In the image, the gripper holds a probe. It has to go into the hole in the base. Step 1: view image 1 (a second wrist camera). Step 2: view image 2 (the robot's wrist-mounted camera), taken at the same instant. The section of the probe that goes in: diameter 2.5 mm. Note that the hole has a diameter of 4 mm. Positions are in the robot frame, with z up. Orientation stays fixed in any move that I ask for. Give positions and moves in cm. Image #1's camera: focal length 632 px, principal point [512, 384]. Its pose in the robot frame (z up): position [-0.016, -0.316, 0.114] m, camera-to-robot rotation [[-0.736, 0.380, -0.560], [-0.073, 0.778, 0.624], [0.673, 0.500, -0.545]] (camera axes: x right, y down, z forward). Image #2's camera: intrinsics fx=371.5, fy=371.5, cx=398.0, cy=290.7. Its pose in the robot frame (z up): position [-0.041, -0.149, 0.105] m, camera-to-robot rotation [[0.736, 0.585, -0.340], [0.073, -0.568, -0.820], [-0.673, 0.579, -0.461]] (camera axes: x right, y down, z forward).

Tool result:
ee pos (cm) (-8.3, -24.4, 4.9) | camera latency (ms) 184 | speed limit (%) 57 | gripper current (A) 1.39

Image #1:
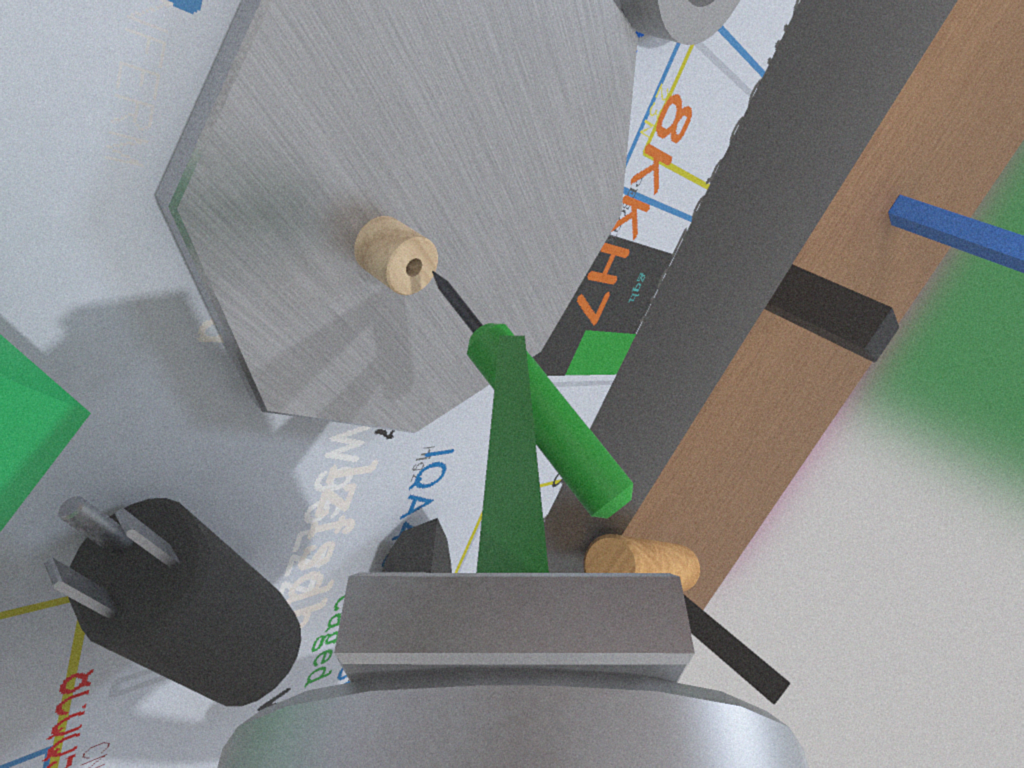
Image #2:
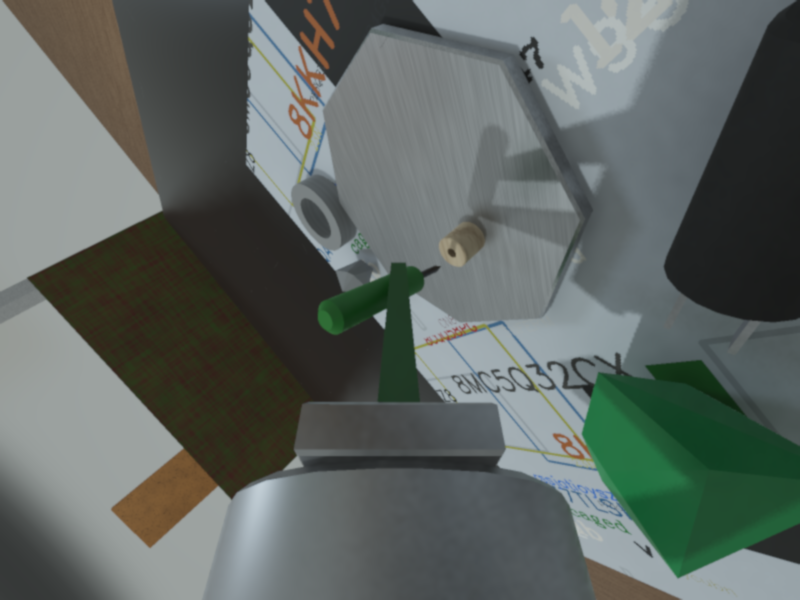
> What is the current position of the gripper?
(-8.3, -24.4, 4.9)
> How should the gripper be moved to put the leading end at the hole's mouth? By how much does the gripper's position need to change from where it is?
(0.0, 0.2, -0.6)
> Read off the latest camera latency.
184 ms
